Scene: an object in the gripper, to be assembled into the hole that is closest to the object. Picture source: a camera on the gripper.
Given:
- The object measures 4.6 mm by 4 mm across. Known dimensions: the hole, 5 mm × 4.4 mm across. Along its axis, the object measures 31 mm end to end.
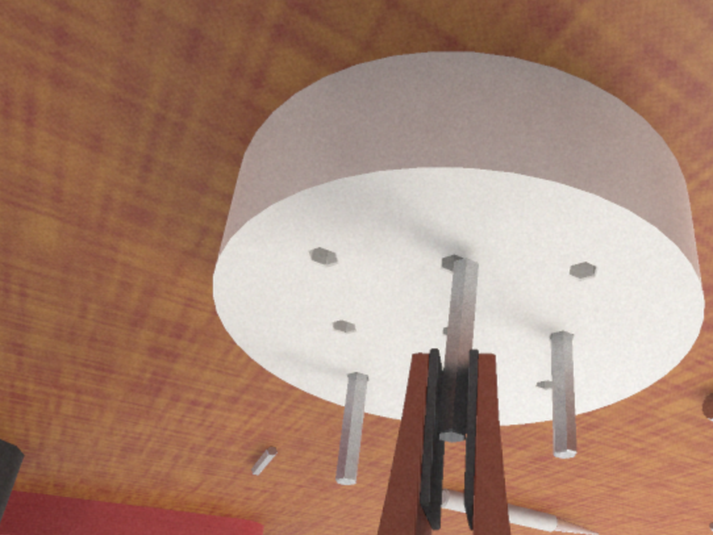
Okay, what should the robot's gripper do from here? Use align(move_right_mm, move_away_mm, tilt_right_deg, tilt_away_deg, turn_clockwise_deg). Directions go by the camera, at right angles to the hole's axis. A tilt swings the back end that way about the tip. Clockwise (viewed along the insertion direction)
align(-2.0, 2.3, 2, 2, 0)

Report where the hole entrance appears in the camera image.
[454, 264]

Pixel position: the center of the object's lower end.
[466, 265]

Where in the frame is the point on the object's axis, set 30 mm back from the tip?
[451, 433]

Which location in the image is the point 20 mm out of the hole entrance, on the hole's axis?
[448, 370]

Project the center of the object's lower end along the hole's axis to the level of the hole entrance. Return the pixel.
[466, 257]

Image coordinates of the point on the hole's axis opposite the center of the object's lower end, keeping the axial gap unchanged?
[453, 272]

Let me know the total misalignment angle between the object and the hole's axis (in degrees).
2.9°
